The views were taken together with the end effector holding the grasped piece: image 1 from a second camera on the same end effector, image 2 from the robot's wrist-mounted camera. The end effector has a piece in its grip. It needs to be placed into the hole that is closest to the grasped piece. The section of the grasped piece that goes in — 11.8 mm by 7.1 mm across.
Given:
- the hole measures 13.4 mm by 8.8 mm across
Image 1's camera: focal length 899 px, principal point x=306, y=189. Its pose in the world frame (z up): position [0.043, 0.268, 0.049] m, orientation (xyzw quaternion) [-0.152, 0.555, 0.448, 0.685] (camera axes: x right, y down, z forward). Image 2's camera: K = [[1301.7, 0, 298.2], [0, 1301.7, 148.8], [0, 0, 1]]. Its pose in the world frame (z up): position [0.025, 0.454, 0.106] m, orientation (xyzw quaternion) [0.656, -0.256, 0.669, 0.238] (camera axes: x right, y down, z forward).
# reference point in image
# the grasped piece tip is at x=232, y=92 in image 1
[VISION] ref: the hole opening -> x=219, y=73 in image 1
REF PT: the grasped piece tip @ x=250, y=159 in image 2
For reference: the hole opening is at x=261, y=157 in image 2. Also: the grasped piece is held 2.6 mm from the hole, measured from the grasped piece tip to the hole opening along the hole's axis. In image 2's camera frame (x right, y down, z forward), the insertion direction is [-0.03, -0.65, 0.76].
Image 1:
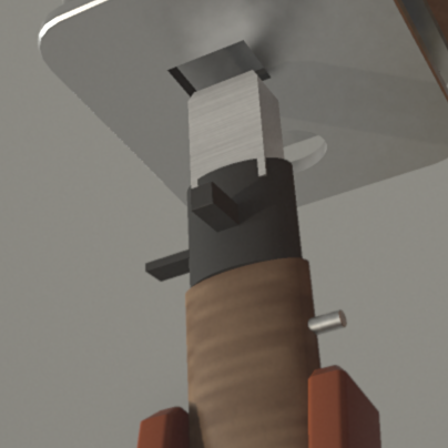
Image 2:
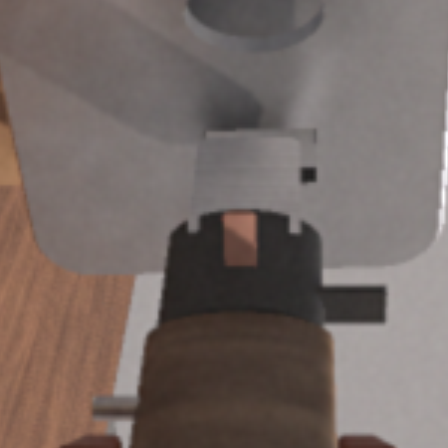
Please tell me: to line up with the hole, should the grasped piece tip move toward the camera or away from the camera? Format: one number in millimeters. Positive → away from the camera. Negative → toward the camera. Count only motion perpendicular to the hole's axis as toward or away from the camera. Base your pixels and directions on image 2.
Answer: 2.1

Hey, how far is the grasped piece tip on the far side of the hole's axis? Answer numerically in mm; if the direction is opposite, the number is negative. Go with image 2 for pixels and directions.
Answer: -2.1

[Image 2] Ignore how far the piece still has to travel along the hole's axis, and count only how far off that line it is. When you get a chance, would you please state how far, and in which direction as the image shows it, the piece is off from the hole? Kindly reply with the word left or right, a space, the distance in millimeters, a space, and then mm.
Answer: left 1.3 mm

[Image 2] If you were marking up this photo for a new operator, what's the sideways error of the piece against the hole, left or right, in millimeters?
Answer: Left, 1.3 mm

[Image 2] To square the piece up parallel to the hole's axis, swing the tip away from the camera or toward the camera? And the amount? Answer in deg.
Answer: Toward, 8 degrees

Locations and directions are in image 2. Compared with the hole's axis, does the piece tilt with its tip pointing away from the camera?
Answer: Yes

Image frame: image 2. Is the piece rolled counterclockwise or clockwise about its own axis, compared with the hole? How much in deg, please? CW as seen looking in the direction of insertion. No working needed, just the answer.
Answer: Clockwise, 1 degree

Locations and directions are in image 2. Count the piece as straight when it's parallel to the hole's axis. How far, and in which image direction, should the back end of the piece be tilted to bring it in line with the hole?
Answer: 2° to the right

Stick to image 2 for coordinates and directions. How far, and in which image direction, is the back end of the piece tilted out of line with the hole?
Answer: 2° to the left
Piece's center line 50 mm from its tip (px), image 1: x=255, y=408
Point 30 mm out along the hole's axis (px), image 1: x=209, y=231
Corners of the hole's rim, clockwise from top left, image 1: x=167, y=70, x=243, y=39, x=271, y=77, x=197, y=105
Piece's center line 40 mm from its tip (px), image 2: x=236, y=396
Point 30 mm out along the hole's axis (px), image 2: x=262, y=347
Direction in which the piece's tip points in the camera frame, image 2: [0.00, -0.55, 0.84]
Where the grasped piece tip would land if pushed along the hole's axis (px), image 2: x=250, y=144
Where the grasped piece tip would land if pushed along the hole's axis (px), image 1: x=233, y=80
